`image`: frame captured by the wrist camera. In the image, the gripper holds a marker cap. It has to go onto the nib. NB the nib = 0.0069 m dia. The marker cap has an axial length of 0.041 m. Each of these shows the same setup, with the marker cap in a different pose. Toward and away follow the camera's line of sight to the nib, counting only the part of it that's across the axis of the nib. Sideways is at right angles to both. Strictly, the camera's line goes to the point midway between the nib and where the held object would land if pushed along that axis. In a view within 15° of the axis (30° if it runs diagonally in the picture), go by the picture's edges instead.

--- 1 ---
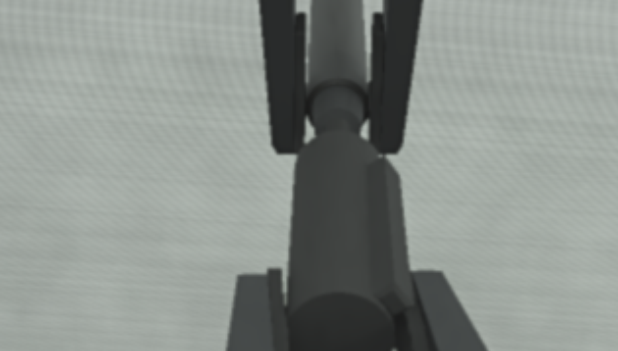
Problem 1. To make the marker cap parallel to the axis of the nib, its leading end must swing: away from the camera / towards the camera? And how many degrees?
0.0°

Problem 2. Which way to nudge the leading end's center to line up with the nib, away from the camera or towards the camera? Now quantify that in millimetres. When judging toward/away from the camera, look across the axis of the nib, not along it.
Away, 0.2 mm

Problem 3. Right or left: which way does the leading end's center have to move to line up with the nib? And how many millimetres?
0.0 mm
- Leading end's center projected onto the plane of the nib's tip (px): (337, 143)
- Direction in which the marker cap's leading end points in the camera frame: [0.10, -0.49, 0.87]

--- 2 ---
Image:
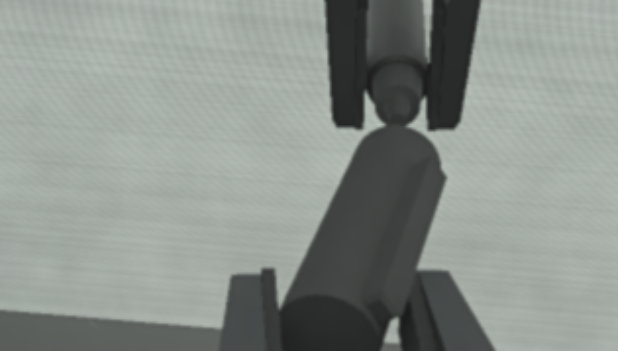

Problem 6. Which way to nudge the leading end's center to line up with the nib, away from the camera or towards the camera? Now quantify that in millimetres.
Away, 1.3 mm

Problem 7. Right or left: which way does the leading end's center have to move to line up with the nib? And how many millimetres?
Right, 0.2 mm
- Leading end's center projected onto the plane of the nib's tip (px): (396, 111)
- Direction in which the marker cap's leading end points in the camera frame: [0.30, -0.51, 0.81]

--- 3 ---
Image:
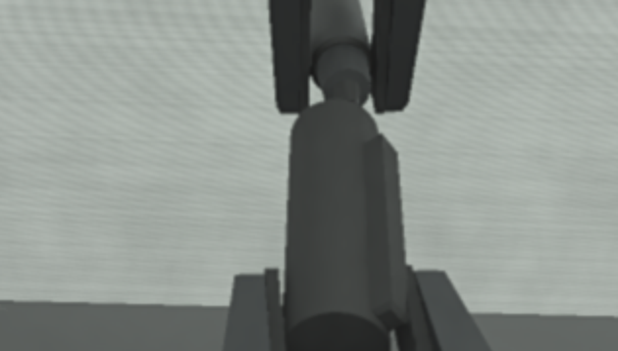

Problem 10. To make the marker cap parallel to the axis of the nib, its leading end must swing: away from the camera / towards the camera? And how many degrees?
Away, 3.7°

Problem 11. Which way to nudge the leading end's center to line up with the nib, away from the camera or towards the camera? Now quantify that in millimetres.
Away, 0.9 mm

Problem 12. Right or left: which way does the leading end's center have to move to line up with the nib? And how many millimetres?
Right, 2.5 mm
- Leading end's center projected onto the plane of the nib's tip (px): (329, 105)
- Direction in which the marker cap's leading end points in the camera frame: [0.08, -0.62, 0.78]

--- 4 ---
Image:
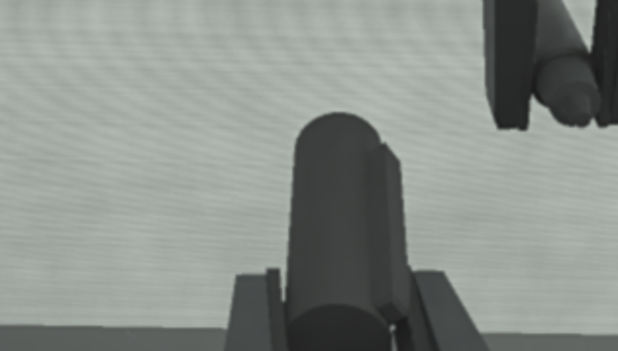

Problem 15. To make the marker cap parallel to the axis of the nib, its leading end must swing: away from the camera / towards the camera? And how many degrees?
Away, 1.0°

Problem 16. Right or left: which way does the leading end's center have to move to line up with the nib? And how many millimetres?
Right, 28.9 mm
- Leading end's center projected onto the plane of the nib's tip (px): (337, 139)
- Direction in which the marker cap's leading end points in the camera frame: [0.10, -0.56, 0.82]

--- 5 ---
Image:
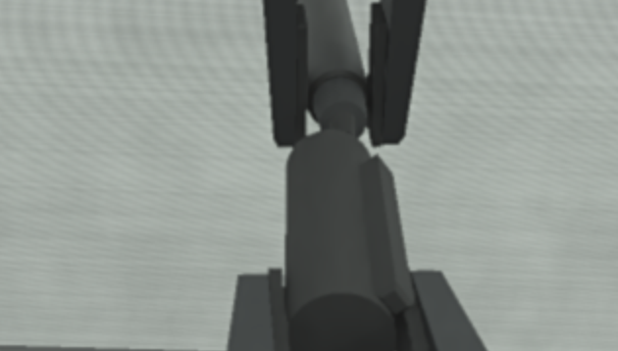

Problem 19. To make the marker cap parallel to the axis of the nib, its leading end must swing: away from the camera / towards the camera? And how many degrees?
Towards, 2.0°

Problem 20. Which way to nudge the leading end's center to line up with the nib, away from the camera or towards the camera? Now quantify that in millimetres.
Towards, 0.1 mm

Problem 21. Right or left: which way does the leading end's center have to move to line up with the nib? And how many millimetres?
Right, 2.7 mm
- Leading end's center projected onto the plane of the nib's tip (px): (325, 143)
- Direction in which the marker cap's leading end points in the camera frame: [0.07, -0.49, 0.87]

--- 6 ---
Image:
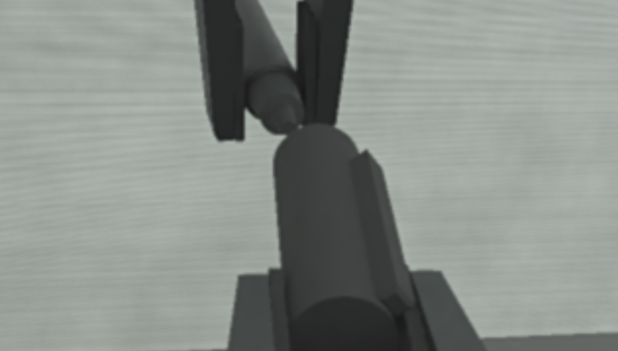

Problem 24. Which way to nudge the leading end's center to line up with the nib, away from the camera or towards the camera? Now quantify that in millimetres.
Away, 3.0 mm

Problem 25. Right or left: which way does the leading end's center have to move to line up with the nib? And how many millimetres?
Left, 1.3 mm
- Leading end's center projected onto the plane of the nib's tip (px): (288, 105)
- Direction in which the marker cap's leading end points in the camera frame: [0.02, -0.52, 0.86]

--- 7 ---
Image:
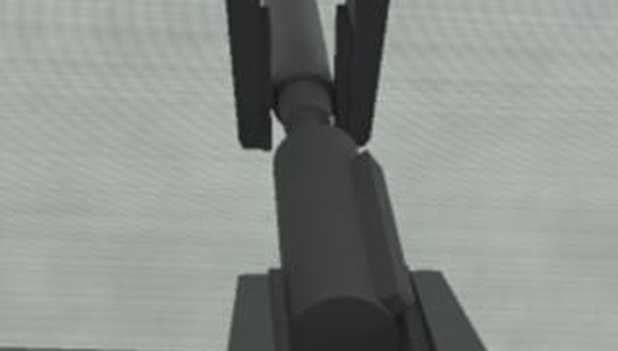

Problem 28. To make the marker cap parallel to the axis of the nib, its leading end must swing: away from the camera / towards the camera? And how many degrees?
0.0°

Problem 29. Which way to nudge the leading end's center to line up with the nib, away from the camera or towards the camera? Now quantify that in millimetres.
Away, 0.1 mm

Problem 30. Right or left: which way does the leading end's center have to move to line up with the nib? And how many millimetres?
Left, 0.4 mm
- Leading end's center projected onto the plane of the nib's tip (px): (312, 140)
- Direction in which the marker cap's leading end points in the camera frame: [0.02, -0.52, 0.86]

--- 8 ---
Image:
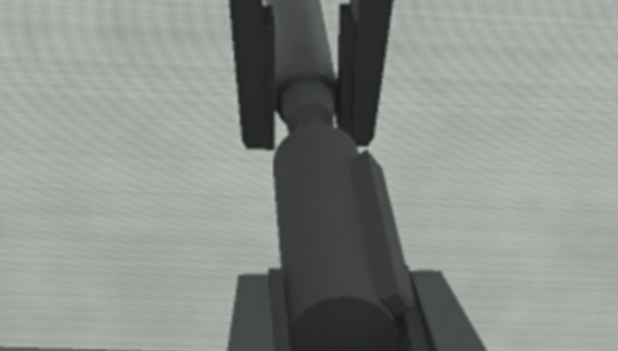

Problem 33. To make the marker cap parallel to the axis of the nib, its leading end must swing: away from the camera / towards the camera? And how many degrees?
0.0°

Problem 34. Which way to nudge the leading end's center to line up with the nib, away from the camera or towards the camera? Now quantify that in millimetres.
0.0 mm

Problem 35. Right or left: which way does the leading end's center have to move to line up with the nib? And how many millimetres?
0.0 mm
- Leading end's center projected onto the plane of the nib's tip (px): (312, 140)
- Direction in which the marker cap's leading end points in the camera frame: [0.02, -0.52, 0.86]
